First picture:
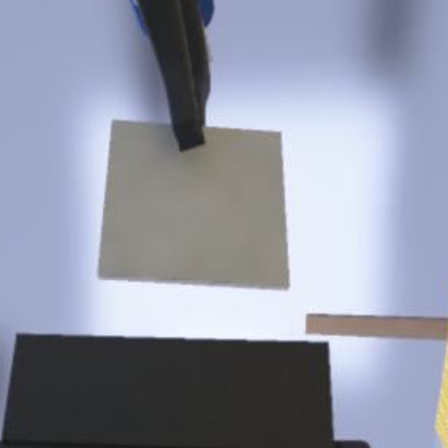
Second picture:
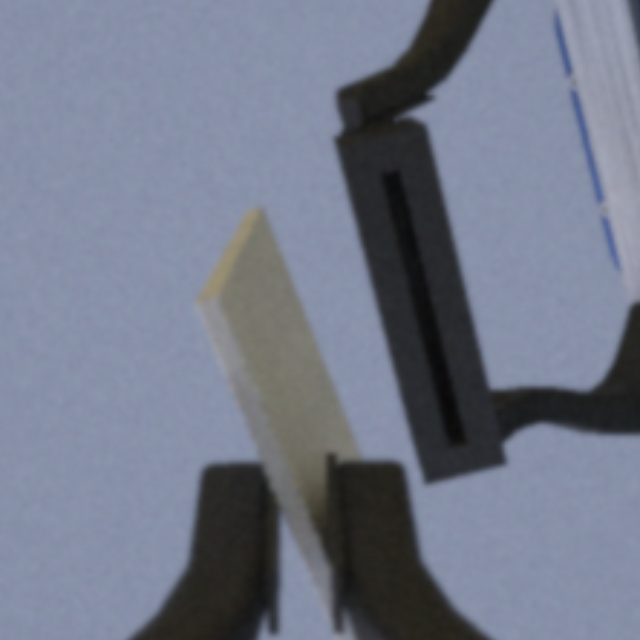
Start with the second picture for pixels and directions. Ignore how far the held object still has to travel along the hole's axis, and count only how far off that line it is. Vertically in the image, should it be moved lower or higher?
Higher
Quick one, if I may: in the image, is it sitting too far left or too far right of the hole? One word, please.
left
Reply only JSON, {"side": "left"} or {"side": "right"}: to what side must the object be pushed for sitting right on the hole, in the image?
{"side": "right"}
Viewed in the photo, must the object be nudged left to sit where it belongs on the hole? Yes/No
No
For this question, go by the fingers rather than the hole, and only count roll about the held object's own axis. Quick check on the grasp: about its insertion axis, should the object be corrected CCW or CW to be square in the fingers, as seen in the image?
CW
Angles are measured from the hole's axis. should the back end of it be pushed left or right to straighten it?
right
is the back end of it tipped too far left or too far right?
left
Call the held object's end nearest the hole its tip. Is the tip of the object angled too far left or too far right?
Too far right
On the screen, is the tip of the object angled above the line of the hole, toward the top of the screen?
Yes
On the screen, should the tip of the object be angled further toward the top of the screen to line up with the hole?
No
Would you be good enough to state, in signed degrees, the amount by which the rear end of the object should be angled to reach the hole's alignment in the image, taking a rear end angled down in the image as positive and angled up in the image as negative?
-2°
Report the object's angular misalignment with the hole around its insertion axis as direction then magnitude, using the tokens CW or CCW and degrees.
CCW 6
